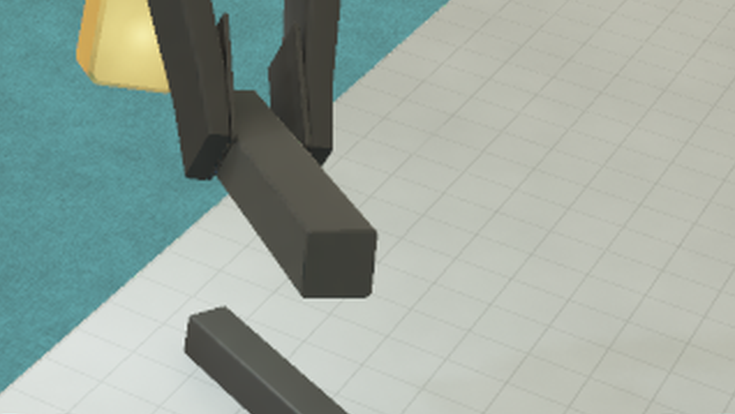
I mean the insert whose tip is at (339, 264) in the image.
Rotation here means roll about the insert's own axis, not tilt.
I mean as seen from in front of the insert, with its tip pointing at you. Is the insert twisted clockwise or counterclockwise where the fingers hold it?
counterclockwise
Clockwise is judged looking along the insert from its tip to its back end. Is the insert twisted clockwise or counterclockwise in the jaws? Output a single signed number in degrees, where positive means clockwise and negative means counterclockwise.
-8
